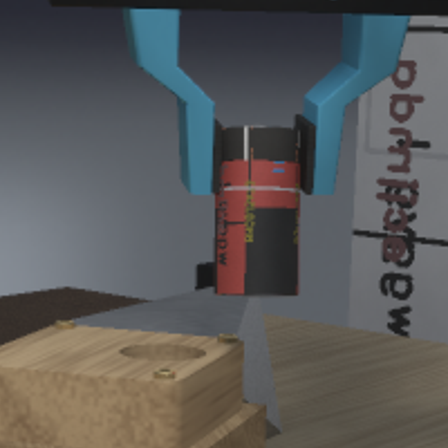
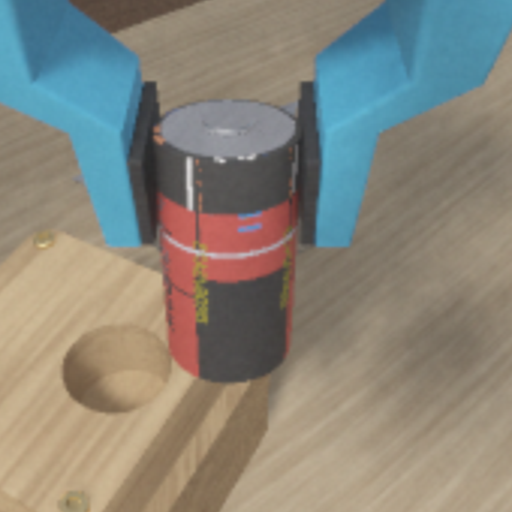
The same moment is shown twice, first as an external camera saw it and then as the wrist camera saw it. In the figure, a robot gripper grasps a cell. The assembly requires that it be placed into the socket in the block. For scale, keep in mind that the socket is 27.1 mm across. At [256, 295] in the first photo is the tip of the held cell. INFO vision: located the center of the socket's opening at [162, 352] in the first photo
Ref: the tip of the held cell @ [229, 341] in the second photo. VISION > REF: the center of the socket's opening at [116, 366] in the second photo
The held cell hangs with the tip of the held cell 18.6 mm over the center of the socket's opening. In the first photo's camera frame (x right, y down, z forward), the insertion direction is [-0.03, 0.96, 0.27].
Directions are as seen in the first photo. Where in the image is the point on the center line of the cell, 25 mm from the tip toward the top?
[257, 213]
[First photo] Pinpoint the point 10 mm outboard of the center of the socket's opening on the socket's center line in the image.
[163, 320]
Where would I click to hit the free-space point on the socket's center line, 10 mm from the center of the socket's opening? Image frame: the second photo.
[110, 341]
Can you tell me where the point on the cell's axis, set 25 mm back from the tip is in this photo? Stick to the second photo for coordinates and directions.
[228, 244]
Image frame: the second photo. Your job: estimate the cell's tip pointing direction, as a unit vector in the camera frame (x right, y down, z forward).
[-0.02, 0.88, 0.47]
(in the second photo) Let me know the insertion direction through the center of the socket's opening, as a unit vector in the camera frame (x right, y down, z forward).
[-0.01, 0.79, 0.61]
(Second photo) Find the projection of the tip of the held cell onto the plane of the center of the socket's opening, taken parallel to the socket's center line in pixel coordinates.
[231, 389]
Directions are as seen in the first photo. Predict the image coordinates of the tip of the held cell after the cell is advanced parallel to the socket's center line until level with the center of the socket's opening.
[254, 355]
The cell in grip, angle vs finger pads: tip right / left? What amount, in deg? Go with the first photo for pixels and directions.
0.9° left
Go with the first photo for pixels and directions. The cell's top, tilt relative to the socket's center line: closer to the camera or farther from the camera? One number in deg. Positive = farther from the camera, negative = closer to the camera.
9.8
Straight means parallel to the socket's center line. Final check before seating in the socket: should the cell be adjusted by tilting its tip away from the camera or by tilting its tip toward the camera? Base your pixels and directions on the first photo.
It should be adjusted by tilting its tip 9.8° away from the camera.
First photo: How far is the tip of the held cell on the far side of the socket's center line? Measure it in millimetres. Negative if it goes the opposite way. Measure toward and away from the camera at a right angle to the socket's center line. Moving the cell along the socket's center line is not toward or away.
-1.2
